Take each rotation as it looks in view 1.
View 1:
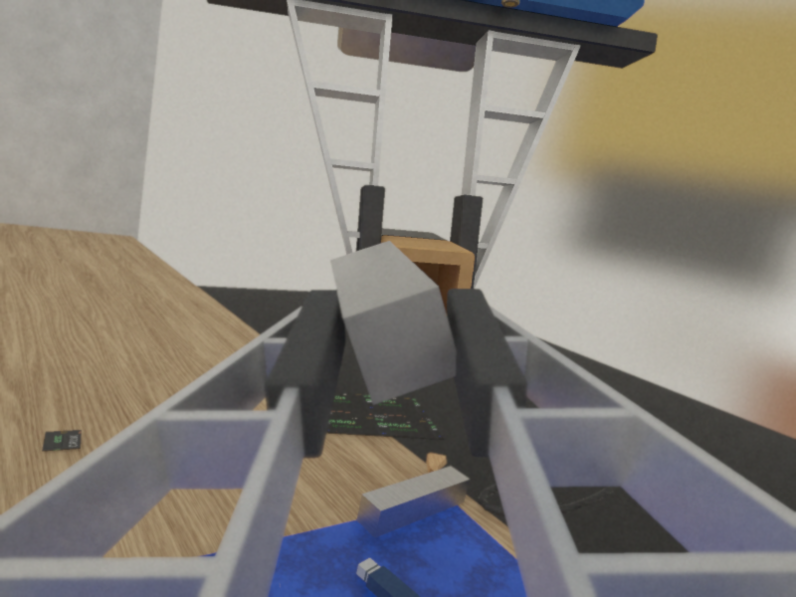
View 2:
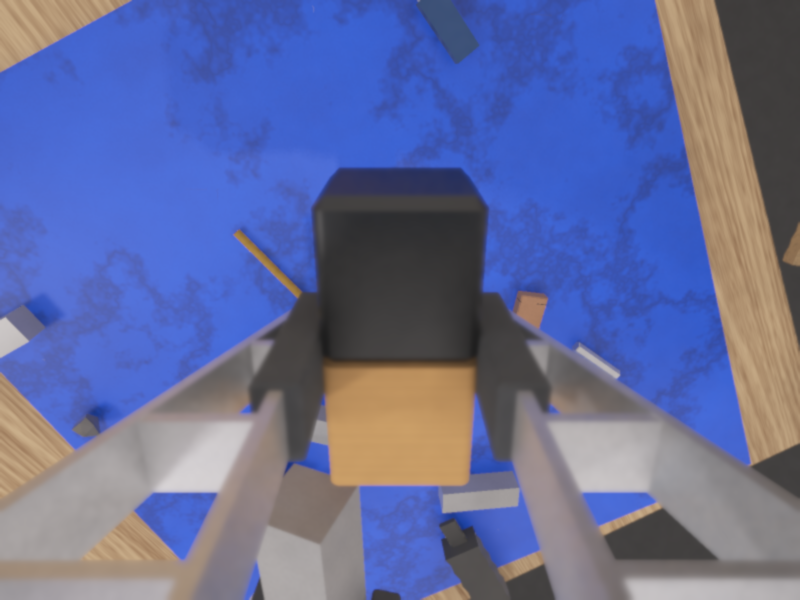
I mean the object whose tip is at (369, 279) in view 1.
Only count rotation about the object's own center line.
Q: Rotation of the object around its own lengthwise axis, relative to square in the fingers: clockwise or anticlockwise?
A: Anticlockwise
